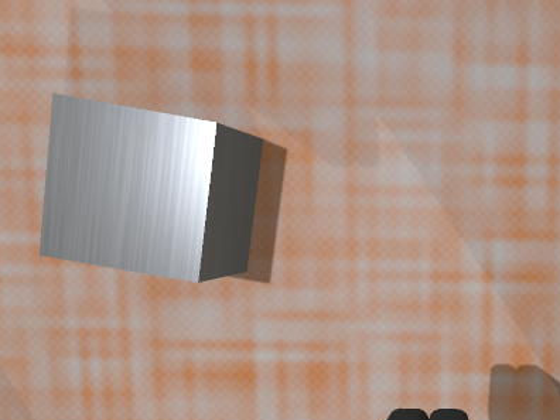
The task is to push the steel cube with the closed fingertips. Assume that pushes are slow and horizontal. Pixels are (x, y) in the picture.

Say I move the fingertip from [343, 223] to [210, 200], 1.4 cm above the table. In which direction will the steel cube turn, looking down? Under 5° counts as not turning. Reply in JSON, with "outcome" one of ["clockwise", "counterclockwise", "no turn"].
{"outcome": "no turn"}
